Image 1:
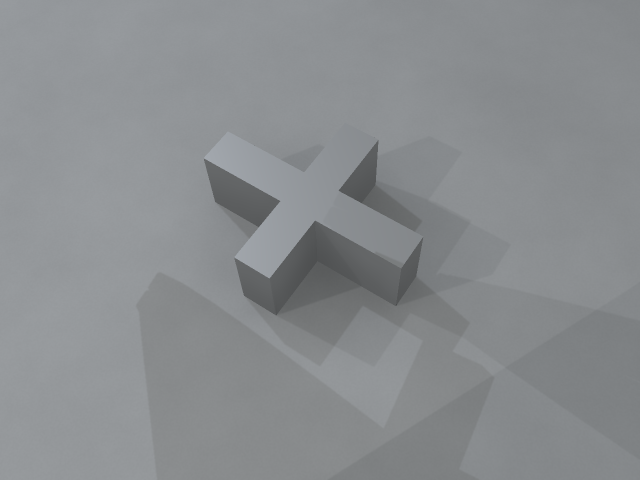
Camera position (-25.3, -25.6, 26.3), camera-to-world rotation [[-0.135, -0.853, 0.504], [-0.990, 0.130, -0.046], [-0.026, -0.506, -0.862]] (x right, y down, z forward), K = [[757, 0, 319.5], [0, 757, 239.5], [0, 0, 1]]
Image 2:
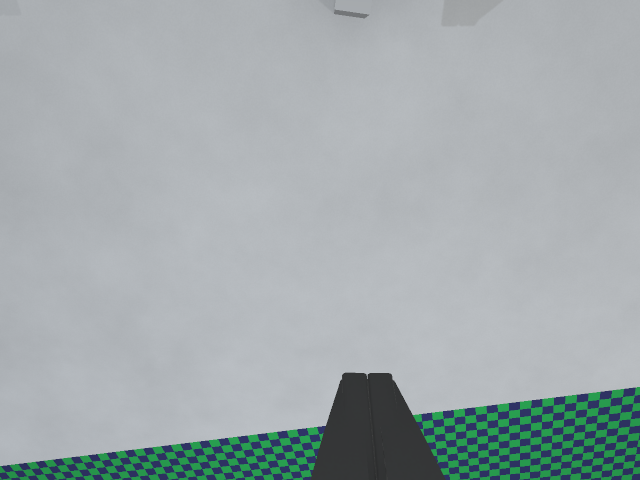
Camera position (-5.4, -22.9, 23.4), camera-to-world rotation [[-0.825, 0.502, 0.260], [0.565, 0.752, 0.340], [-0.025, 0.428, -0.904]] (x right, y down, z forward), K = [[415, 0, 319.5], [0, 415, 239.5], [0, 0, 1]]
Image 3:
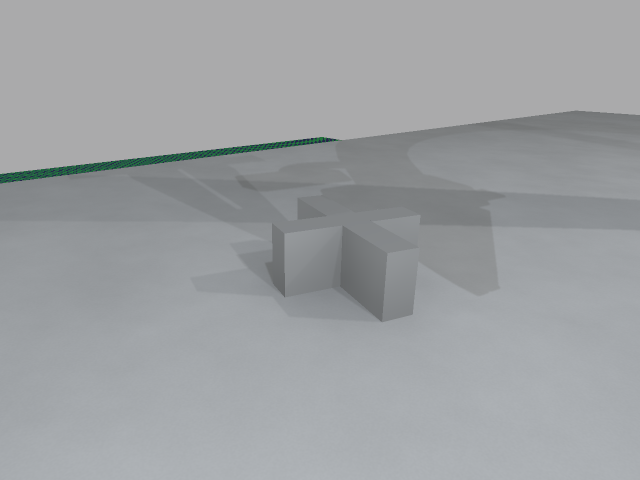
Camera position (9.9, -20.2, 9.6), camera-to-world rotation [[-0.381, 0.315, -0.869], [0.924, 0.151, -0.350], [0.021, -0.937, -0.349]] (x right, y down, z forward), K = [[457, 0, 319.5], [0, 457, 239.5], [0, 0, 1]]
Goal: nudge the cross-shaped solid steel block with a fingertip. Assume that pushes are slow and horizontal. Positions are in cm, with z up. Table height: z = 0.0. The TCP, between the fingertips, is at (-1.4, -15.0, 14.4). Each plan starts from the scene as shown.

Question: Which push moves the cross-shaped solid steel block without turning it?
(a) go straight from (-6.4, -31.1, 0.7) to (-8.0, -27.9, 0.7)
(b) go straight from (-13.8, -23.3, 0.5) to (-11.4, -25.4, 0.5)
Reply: (b)
